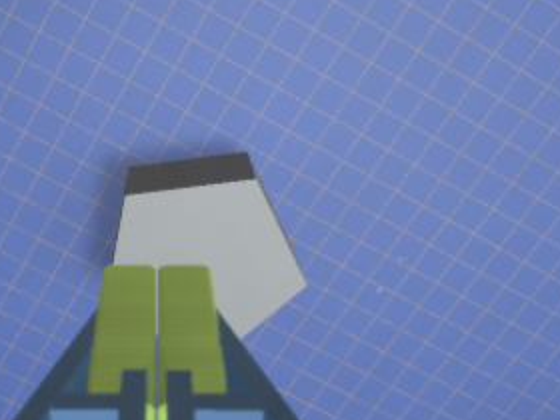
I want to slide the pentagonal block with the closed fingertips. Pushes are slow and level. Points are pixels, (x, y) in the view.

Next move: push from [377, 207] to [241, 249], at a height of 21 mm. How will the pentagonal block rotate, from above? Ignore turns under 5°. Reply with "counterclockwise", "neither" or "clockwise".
neither
